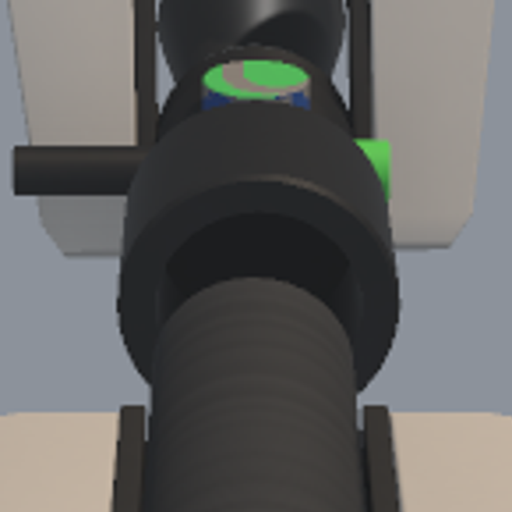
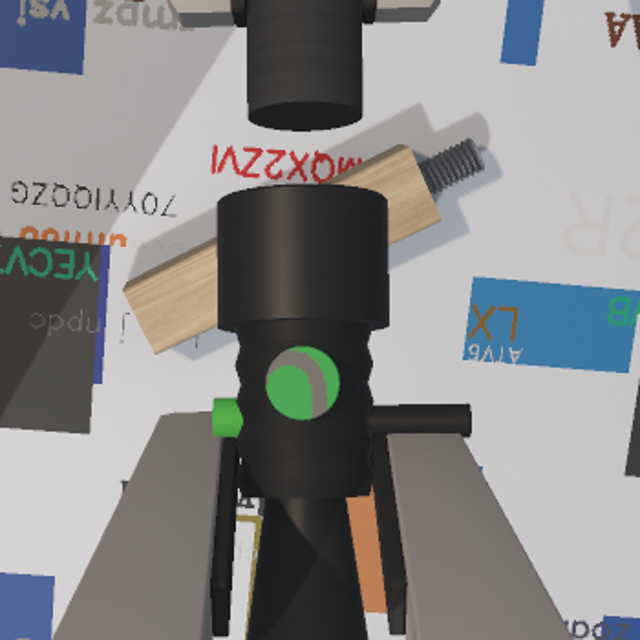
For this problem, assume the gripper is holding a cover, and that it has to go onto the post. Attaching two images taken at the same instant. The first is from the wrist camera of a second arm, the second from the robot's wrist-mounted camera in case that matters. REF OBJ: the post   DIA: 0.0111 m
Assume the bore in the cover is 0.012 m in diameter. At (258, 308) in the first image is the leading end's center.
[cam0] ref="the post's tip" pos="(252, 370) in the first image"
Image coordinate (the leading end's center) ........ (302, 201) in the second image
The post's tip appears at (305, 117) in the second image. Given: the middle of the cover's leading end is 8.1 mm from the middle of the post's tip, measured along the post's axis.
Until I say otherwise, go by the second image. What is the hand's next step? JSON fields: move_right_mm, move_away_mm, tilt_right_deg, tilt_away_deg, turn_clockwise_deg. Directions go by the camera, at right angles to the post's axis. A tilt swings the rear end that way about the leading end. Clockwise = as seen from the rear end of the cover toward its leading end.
{"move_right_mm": 0.4, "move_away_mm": 0.0, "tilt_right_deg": 0, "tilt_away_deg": 0, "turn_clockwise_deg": 0}
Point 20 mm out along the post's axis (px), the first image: (251, 227)
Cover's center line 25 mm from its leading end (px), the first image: (254, 150)
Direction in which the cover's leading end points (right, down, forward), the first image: [0.00, 0.45, -0.89]
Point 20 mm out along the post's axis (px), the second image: (306, 324)
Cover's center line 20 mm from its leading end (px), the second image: (304, 408)
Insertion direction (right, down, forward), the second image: [-0.01, -1.00, 0.02]
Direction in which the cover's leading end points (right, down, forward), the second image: [-0.01, -1.00, 0.03]
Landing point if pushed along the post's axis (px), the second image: (301, 117)
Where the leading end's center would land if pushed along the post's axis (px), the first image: (259, 370)
